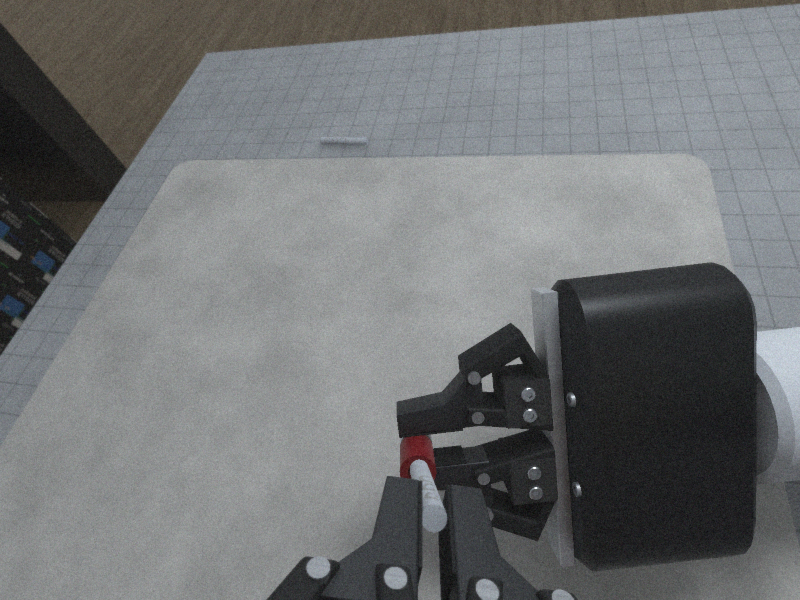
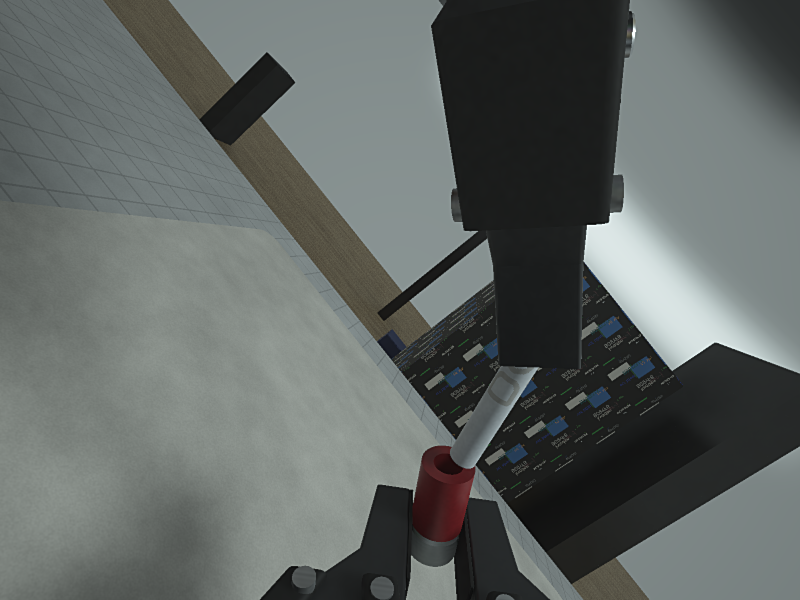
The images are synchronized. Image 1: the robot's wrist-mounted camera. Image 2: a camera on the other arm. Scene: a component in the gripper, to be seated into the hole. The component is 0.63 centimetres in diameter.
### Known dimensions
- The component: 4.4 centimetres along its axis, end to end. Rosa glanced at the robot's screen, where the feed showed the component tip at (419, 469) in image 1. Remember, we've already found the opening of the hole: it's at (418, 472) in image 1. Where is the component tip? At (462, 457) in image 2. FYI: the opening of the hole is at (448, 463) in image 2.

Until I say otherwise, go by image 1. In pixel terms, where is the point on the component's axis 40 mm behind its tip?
(432, 512)

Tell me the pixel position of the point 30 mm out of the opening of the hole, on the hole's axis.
(421, 529)

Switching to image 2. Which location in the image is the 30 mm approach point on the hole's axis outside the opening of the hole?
(473, 348)

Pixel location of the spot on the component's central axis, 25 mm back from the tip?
(515, 372)

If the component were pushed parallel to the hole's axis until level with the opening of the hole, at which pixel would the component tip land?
(460, 467)

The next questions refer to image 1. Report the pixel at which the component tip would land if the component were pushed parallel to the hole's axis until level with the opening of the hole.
(418, 464)

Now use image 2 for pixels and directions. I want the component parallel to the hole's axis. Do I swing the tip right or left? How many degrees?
right, 15°

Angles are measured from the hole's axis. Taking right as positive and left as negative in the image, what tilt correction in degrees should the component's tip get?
15°

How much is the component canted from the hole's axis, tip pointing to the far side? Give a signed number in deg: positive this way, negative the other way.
1
